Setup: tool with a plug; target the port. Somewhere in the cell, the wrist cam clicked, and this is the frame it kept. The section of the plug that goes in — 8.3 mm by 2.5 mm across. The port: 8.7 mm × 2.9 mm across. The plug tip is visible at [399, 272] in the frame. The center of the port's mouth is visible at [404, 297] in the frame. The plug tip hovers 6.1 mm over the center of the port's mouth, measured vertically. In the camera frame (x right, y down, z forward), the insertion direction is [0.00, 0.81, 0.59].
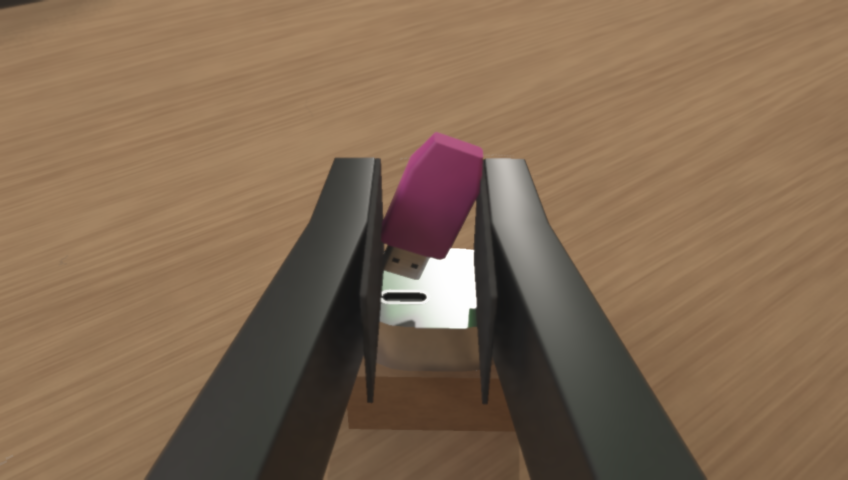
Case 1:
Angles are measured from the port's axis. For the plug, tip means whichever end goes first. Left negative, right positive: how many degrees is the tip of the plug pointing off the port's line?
-21°
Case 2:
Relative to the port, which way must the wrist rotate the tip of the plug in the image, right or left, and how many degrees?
Right, 21 degrees
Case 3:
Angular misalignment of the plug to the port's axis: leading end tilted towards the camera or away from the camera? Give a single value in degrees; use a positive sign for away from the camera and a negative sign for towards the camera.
2
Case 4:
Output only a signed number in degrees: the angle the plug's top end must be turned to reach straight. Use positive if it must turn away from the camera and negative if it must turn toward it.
2
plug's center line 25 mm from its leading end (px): [449, 164]
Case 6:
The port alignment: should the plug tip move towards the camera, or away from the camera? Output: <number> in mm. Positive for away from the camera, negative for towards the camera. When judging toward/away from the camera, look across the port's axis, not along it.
-0.1
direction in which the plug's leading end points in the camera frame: [-0.36, 0.75, 0.56]
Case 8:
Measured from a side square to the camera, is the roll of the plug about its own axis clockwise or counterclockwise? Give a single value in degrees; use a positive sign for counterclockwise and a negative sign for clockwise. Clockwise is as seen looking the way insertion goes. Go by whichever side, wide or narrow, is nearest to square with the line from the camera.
13
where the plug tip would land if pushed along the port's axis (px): [399, 296]
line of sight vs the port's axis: 50°
